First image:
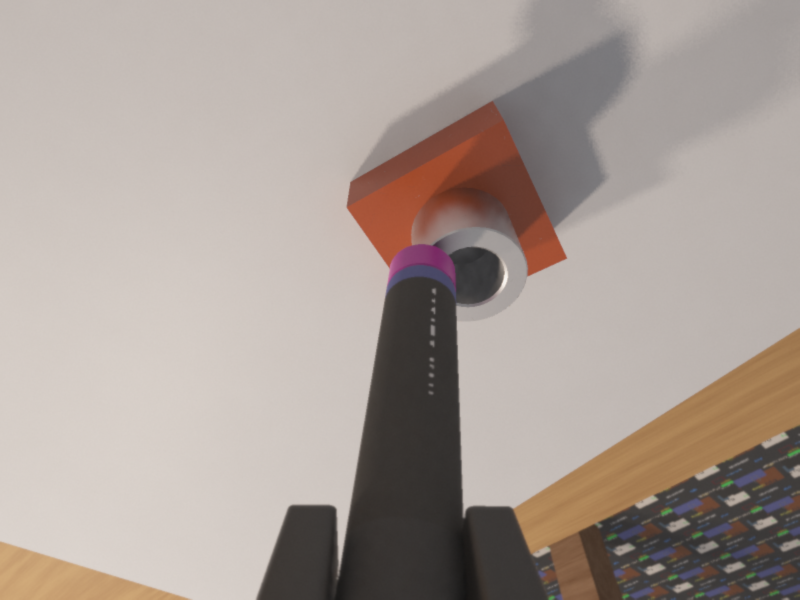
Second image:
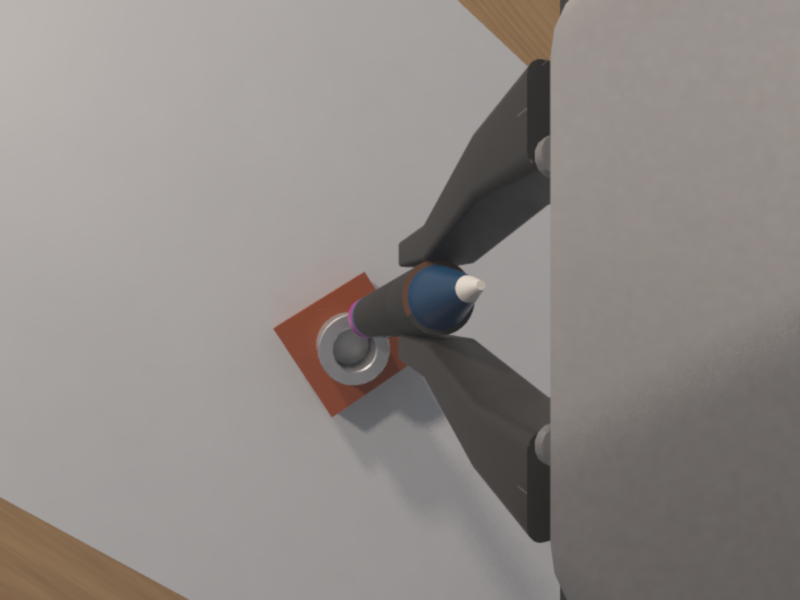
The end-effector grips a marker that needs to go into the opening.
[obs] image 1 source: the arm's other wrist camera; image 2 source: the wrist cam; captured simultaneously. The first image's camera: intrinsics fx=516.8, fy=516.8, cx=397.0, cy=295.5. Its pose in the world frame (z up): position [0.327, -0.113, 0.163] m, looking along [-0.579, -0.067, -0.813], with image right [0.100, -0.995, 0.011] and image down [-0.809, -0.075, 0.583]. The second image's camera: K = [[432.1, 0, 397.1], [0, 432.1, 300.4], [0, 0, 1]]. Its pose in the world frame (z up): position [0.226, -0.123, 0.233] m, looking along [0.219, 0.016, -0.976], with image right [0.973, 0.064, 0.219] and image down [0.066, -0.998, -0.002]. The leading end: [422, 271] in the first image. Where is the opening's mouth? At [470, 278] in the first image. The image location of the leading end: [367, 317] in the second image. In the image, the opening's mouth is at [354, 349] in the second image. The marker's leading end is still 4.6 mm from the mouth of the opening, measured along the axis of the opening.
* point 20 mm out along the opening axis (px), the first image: [481, 323]
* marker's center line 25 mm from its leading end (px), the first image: [418, 329]
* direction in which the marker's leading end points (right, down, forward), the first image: [0.07, -0.56, 0.83]
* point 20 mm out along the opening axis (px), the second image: [361, 355]
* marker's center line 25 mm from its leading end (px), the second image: [379, 314]
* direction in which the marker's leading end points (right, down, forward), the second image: [-0.24, 0.09, 0.97]
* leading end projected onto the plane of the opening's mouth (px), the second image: [365, 317]
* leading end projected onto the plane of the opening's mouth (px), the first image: [421, 261]

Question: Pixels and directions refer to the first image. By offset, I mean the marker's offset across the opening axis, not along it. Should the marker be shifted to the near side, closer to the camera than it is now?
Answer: No

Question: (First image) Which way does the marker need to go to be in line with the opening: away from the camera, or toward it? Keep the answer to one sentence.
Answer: It needs to go away from the camera.

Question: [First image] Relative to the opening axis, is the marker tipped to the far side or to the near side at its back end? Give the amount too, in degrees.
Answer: 2° to the near side

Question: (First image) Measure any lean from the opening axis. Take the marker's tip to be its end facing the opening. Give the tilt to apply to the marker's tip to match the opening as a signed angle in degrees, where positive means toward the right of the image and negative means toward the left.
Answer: -5°

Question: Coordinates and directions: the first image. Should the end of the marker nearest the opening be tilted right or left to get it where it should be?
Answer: left

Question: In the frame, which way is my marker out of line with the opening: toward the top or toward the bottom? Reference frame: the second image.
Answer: top

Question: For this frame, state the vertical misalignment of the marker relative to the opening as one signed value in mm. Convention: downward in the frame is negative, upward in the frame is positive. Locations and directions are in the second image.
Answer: +14.0 mm

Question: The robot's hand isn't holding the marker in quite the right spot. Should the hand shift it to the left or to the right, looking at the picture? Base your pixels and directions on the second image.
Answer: It should shift it to the left.
